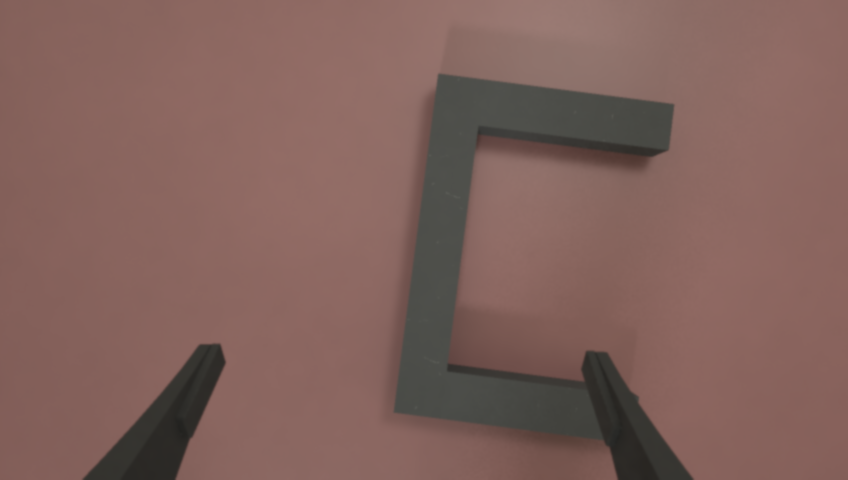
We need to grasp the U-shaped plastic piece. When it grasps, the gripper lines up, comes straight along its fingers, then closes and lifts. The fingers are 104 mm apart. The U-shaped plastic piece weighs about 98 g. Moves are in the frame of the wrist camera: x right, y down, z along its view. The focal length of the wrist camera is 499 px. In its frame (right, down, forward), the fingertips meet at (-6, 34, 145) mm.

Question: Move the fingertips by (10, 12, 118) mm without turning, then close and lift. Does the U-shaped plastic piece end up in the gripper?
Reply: No.
